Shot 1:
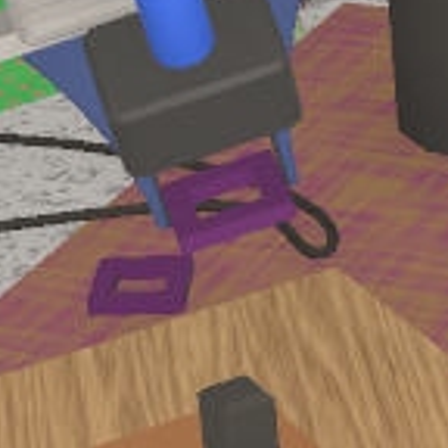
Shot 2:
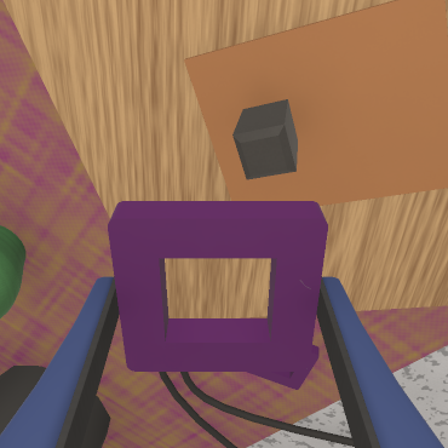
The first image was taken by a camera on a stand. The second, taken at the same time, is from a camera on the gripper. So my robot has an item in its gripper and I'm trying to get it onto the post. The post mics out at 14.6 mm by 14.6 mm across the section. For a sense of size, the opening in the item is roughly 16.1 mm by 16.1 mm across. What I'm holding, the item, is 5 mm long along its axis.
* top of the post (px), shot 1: (235, 389)
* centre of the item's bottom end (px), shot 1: (230, 209)
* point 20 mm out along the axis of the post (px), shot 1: (228, 319)
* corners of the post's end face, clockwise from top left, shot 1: (207, 386), (244, 374), (263, 391), (226, 404)
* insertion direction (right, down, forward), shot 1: [0.06, 0.94, 0.35]
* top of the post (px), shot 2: (264, 156)
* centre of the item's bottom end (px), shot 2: (217, 280)
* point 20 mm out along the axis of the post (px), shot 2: (255, 195)
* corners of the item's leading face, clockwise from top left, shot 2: (114, 199), (321, 199), (302, 346), (133, 346)
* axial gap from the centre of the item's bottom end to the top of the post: 52.4 mm
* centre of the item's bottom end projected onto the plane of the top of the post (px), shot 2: (256, 140)
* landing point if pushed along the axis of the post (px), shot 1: (248, 396)
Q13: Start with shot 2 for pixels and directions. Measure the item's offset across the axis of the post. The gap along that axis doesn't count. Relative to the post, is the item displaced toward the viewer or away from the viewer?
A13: Toward the viewer
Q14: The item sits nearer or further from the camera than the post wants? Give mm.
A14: Nearer, 4.3 mm.
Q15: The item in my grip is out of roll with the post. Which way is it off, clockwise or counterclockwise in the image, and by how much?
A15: Clockwise, by 17°.
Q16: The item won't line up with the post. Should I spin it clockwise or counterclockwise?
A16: Spin it 17° counterclockwise.
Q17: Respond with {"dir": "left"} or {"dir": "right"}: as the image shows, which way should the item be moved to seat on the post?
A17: {"dir": "right"}
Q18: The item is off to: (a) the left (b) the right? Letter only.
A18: a
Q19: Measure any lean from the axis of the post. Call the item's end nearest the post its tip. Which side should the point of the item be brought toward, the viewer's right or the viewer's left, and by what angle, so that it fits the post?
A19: The viewer's right, 11°
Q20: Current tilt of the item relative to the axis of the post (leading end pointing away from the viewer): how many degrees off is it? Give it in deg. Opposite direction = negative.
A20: +5
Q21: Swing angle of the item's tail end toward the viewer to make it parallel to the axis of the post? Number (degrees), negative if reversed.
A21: -5
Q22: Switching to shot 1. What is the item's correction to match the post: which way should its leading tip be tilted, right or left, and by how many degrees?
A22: Left, 11 degrees
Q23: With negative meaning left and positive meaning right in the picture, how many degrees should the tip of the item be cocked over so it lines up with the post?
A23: -11°
